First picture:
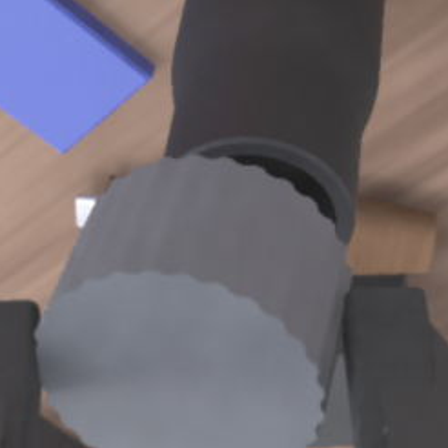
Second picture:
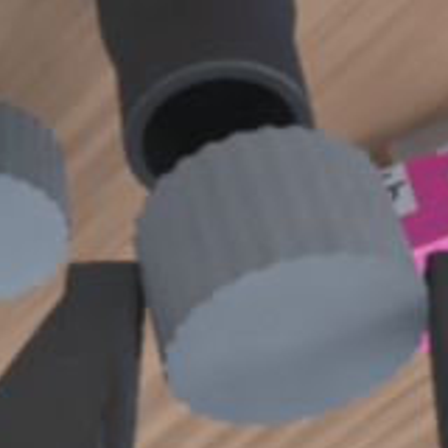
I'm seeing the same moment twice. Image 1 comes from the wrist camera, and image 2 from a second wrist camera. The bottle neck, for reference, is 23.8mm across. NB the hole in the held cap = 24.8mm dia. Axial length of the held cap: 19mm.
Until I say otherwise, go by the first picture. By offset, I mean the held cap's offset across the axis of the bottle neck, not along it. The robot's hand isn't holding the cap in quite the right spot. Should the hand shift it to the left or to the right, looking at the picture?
It should shift it to the right.

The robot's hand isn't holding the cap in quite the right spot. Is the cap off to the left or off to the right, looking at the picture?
It's off to the left.

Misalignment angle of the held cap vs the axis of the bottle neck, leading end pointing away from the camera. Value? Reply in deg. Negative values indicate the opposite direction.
4

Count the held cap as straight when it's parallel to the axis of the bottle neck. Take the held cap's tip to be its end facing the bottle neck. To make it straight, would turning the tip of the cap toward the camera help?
Yes

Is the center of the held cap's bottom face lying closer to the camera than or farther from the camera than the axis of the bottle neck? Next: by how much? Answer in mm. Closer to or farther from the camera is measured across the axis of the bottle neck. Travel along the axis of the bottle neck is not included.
2.6 mm closer

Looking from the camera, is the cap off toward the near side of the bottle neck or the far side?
Near side
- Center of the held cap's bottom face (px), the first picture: (215, 268)
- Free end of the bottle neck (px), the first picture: (253, 218)
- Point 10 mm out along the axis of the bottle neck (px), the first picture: (244, 279)
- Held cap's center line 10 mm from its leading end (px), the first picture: (195, 328)
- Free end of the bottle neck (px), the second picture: (220, 142)
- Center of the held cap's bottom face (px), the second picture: (259, 221)
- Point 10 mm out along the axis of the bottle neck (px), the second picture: (230, 197)
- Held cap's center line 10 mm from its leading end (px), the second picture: (280, 285)
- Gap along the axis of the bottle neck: 11.6 mm
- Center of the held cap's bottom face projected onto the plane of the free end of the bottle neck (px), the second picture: (246, 157)
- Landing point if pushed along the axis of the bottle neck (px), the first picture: (227, 197)
